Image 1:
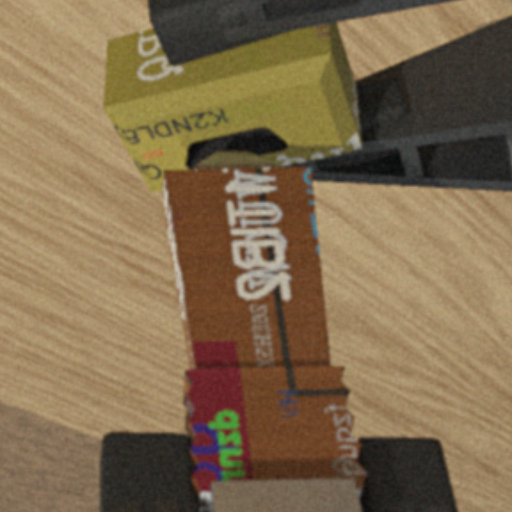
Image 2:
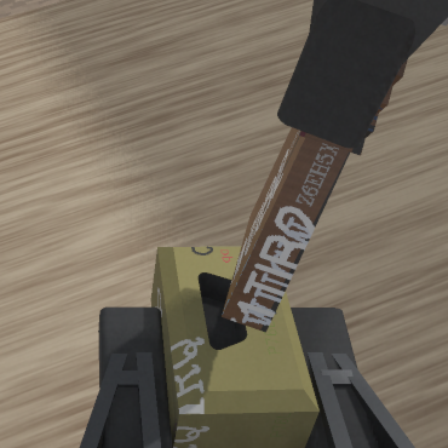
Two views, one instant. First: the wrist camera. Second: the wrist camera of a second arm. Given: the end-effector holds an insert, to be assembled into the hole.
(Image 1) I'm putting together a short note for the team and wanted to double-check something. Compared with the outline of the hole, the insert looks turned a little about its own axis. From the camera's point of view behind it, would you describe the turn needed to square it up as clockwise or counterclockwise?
Counterclockwise

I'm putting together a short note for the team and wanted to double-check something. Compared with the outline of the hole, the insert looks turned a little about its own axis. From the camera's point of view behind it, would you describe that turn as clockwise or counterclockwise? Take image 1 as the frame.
Clockwise

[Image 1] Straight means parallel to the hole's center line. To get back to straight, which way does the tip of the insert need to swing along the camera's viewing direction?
Toward the camera

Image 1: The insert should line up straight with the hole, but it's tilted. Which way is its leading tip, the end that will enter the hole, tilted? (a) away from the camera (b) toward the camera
a

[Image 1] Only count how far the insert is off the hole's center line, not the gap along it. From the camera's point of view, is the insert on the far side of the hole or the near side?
The near side

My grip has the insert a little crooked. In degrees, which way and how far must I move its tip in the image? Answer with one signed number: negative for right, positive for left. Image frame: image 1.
-4°
